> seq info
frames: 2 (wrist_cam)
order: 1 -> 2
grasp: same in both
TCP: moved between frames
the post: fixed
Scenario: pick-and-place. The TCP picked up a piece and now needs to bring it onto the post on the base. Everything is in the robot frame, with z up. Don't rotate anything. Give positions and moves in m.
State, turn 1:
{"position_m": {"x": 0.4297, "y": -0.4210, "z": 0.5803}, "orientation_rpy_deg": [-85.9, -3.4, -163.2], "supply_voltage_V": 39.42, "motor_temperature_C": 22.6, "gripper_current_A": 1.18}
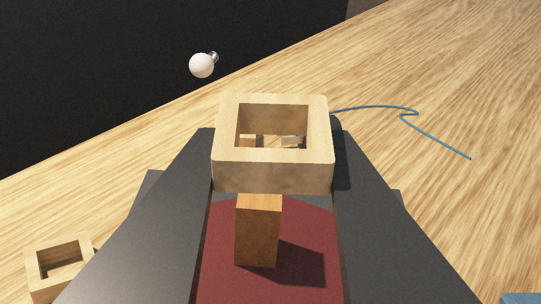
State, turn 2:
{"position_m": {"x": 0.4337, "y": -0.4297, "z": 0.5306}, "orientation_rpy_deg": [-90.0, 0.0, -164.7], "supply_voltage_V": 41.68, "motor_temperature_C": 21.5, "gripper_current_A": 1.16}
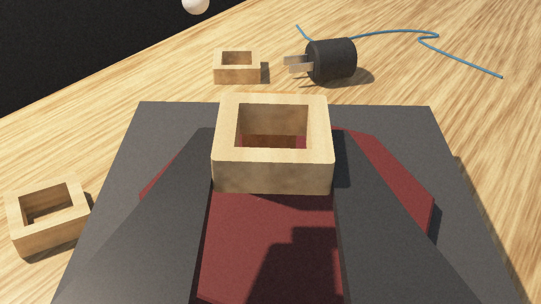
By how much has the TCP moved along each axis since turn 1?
{"x": 0.0040, "y": -0.0087, "z": -0.0497}
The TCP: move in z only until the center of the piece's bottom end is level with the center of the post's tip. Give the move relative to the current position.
{"x": 0.0000, "y": 0.0000, "z": -0.0021}
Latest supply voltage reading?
41.68 V
